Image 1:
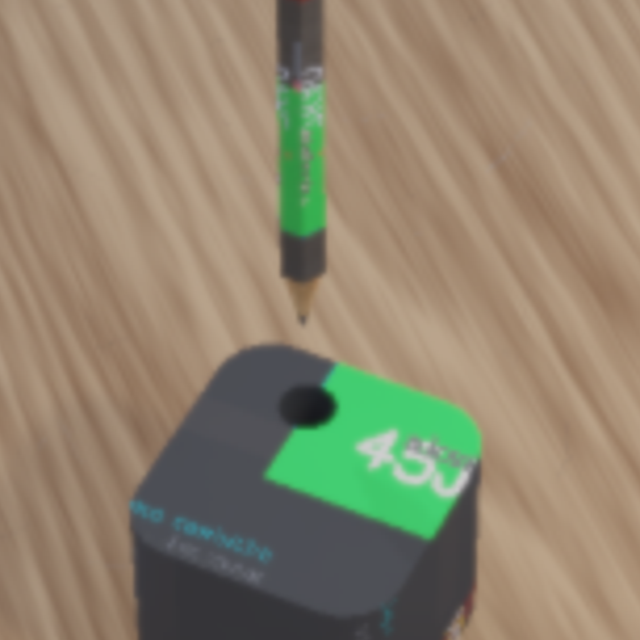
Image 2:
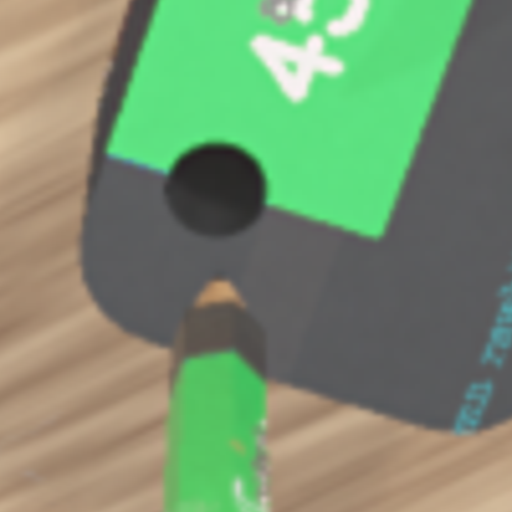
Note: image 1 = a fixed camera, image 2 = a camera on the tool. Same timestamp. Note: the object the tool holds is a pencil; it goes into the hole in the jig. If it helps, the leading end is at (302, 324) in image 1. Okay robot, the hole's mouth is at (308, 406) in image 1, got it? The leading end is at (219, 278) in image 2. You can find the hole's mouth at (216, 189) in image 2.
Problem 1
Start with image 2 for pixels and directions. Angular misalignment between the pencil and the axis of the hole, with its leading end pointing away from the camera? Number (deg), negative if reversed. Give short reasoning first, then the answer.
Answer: Leading end at (219, 278)
30 mm back along its center line: (216, 445)
If it were straight, that would be at (216, 446)
The difference has a component of 0.4 px toward the camera
At about 13.2 px/mm, that's 0.4 / 13.2 = 0.0 mm
Its back end leans asin(0.0 / 30) = 0° that way
Answer: 0
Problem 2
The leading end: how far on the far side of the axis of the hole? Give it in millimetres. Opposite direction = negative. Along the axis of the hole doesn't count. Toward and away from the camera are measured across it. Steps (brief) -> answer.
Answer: Image 2: leading end at (219, 278), hole at (216, 189)
Image 1: leading end at (302, 324), hole at (308, 406)
Let g be the gap along the axis, d the offset away from image 2's camera, and s the offset to the right in image 2
s ≈ 0.3 mm
In image 2 it looks 6.9 mm out along the axis: 0.36 g + 0.93 d = 6.9
In image 1 it looks 11.5 mm out along the axis: 0.65 g + 0.12 d - 0.75 s = 11.5
Solving: g = 18.0 mm, d = 0.5 mm
Answer: 0.5
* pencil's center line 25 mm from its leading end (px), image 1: (301, 200)
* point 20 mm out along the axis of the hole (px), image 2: (215, 281)
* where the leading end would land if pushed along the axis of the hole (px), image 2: (220, 195)
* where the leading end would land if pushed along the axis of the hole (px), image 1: (303, 408)
